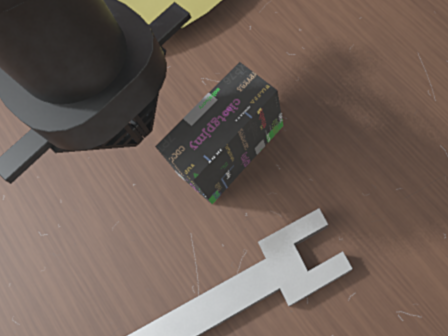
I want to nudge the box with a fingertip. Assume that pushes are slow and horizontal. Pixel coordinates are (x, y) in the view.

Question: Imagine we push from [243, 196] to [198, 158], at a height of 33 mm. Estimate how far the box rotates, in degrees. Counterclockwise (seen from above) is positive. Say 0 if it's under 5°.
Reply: -22
